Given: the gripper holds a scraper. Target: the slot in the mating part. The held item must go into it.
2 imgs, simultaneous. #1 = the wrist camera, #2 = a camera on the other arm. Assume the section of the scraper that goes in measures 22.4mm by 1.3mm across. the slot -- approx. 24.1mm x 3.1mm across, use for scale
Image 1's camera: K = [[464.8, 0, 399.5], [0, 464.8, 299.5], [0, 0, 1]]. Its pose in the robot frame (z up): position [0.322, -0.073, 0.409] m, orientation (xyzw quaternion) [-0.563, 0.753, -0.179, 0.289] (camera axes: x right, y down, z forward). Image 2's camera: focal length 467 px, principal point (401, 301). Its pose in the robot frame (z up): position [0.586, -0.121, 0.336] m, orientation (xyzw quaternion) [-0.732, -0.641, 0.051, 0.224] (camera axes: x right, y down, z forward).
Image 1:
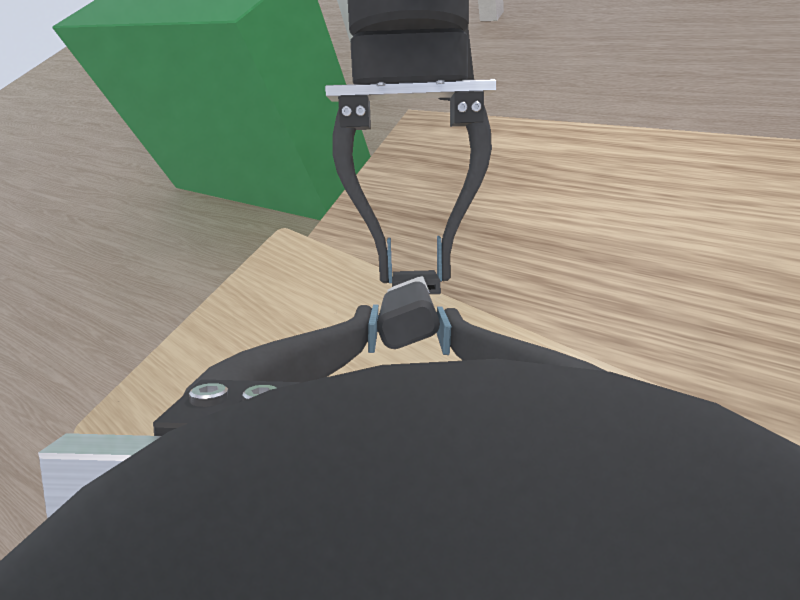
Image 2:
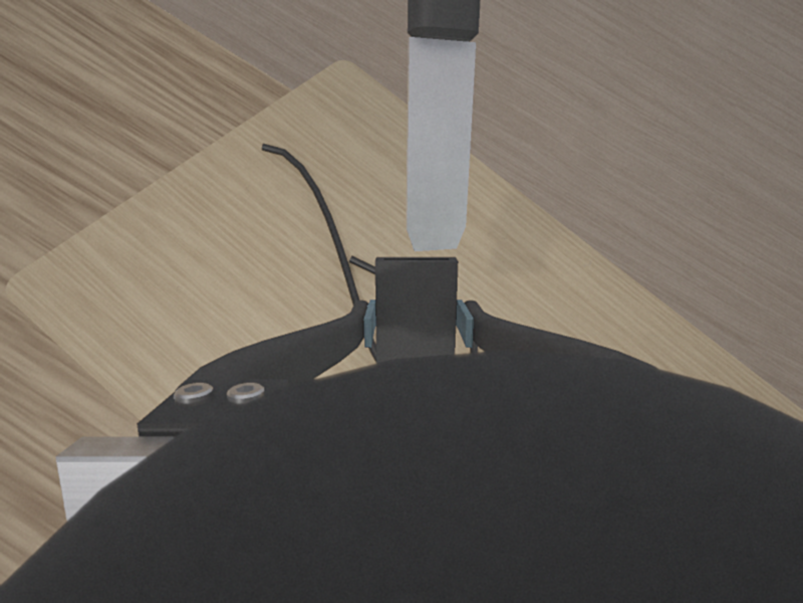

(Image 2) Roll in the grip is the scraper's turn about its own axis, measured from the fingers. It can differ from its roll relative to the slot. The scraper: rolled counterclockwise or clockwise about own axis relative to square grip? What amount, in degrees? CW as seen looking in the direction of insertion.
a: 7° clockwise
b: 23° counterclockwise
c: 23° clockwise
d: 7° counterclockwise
b

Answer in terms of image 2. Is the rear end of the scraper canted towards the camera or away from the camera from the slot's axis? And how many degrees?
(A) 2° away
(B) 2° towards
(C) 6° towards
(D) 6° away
B

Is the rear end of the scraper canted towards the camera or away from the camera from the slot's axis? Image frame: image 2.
towards

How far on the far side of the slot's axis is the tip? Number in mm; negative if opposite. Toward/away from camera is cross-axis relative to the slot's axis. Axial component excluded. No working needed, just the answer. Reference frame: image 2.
-4.0

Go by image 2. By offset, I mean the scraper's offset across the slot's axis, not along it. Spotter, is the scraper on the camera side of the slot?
Yes

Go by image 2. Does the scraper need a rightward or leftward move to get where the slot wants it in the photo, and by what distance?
Leftward, 6.9 mm

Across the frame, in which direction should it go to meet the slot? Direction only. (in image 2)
left

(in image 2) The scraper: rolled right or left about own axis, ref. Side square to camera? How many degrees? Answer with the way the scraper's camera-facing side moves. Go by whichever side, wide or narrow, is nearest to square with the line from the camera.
right, 23°

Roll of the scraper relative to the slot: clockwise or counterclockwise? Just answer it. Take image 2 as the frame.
counterclockwise

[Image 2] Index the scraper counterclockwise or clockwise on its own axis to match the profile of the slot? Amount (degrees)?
clockwise, 19°
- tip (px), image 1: (405, 282)
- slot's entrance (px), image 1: (416, 287)
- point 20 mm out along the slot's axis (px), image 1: (417, 293)
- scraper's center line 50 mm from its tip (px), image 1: (406, 294)
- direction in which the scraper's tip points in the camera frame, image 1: [0.00, -0.16, 0.99]
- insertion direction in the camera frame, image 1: [-0.01, -0.20, 0.98]
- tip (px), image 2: (435, 249)
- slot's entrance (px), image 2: (416, 259)
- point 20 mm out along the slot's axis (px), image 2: (416, 204)
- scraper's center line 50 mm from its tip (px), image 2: (440, 97)
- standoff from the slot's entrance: 4.3 mm
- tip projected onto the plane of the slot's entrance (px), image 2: (435, 261)
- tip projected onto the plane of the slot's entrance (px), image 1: (405, 281)
